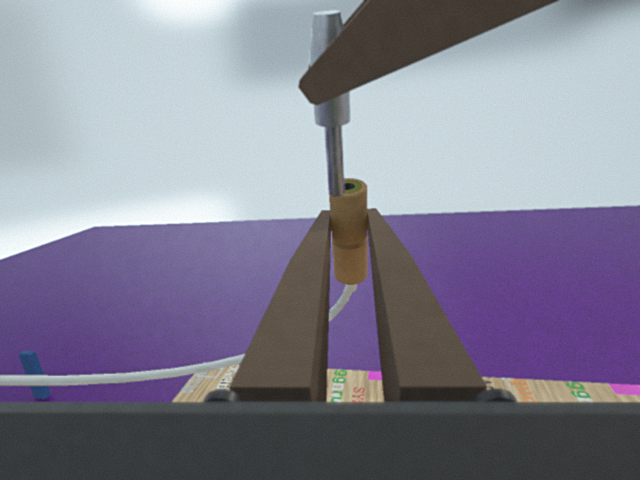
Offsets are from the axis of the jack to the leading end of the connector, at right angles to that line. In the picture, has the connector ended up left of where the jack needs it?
Yes
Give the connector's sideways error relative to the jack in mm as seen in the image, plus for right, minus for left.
-3.2 mm
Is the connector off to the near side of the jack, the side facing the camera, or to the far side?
near
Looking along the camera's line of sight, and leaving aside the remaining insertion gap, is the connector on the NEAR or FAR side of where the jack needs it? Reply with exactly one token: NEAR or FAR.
NEAR
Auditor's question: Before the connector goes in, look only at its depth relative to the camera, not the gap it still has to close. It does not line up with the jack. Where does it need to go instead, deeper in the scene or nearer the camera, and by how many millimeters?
Deeper in the scene, 28.7 mm
